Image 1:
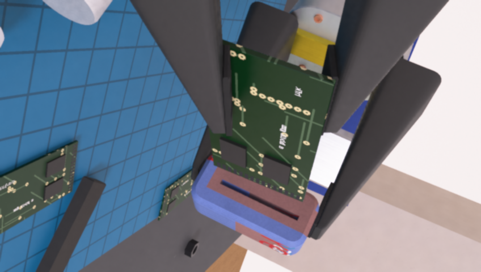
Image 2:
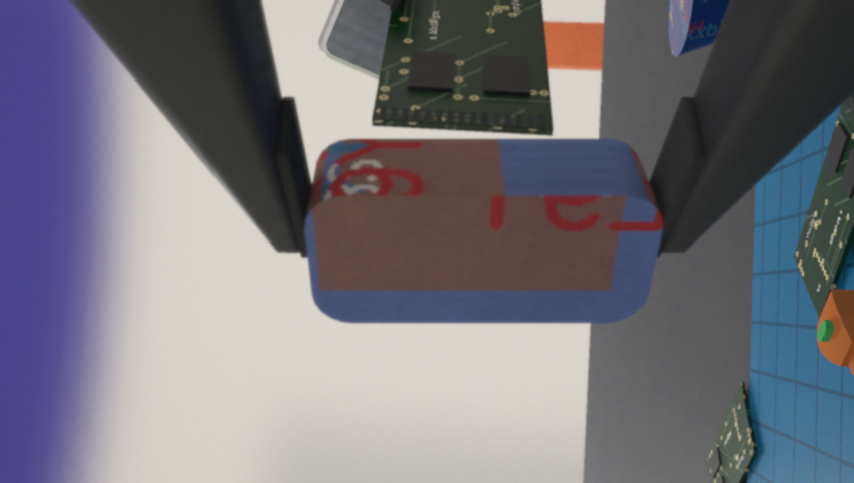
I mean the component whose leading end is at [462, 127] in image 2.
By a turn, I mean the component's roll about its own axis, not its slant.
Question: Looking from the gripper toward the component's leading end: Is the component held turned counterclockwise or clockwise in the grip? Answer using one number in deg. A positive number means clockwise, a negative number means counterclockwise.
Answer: 25
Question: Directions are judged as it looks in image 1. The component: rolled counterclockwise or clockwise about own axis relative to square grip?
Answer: Clockwise
